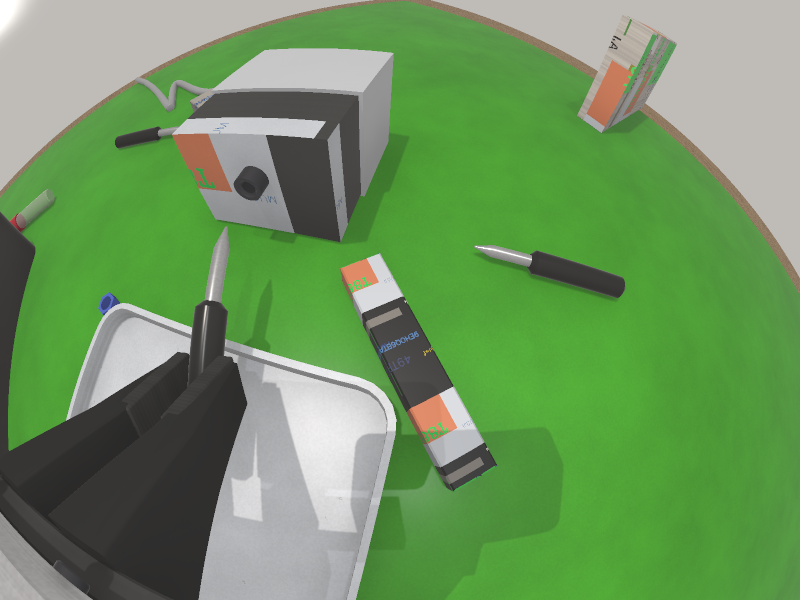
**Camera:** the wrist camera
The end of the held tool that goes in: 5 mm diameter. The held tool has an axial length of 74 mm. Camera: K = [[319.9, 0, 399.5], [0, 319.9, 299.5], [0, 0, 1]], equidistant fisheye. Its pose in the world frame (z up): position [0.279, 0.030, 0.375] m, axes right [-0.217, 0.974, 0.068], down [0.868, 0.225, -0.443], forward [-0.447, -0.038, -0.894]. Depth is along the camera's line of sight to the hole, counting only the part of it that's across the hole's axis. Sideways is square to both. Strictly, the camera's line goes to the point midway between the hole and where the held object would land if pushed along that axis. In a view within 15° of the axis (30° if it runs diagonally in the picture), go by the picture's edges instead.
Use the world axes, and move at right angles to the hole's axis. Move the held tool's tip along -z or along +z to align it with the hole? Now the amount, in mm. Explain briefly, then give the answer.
Move right ≈ -0.9 mm, along [0.00, 0.76, -0.65]
Move to the far side ≈ 3.3 mm, along [0.00, -0.65, -0.76]
z: -0.9 × -0.65 + 3.3 × -0.76 = -1.9 mm
=> -z, 1.9 mm
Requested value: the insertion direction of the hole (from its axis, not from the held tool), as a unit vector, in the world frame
[-1.00, 0.00, 0.00]
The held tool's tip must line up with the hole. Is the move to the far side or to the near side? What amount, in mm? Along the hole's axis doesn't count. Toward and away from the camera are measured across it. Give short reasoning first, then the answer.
Tip at (226, 226), hole at (247, 189)
Gap along the axis ≈ 18.0 mm
Pushed straight in, it lands at (252, 186)
Its miss has a component of 5.4 px to the near side
Scale that way ≈ 1.65 px/mm
Offset = 5.4 / 1.65 = 3.3 mm
=> far side, 3.3 mm
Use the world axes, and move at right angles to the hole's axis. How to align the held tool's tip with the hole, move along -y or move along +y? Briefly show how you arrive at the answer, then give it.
Move right ≈ -0.9 mm, along [0.00, 0.76, -0.65]
Move to the far side ≈ 3.3 mm, along [0.00, -0.65, -0.76]
y: -0.9 × 0.76 + 3.3 × -0.65 = -2.8 mm
=> -y
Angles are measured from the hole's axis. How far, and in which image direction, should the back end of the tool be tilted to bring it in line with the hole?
17° to the left
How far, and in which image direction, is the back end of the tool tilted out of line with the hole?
17° to the right
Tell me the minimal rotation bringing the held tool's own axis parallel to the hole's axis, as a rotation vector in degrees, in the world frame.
[0, -11, -13]
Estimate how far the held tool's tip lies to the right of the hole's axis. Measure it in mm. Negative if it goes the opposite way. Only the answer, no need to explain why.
0.9
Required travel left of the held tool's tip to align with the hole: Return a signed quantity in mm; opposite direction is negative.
0.9
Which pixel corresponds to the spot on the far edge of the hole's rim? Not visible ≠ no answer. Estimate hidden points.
(244, 193)
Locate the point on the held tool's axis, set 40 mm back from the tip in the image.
(206, 357)
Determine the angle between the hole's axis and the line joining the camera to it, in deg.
56 degrees
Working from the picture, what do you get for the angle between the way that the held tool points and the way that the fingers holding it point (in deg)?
56 degrees
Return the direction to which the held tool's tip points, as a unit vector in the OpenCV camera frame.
[0.00, -0.97, 0.26]
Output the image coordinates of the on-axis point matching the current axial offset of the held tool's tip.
(221, 229)
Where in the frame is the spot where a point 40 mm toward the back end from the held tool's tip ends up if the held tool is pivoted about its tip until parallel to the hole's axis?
(167, 345)
